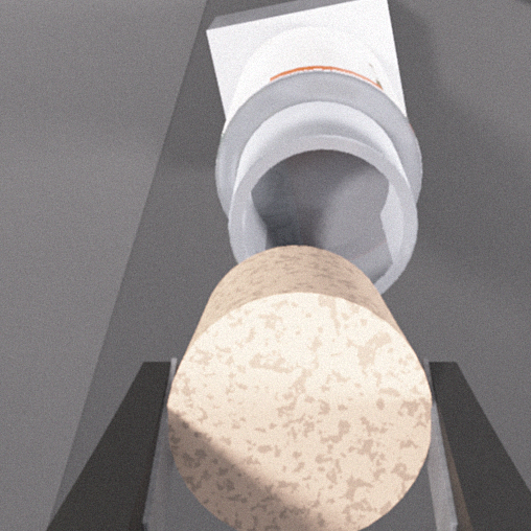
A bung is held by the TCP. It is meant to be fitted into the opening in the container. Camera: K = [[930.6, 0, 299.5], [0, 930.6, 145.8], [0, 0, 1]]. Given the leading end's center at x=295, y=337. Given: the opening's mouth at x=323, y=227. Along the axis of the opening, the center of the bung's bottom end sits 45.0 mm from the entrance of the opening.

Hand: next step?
Tilt the bung's rear end 7° to the far side, pivoting on its leading end. Move the bung 6 mm right and 3 mm to the near side. Then guide it straight in.
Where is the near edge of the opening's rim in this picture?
x=320, y=149
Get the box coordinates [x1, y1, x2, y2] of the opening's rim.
[242, 149, 403, 301]
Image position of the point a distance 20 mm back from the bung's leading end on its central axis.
x=298, y=385
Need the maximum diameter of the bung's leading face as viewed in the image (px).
189 px
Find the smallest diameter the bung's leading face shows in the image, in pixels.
180 px
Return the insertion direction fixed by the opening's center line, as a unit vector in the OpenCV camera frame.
[0.00, -0.26, 0.97]
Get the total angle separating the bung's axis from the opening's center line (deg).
7°
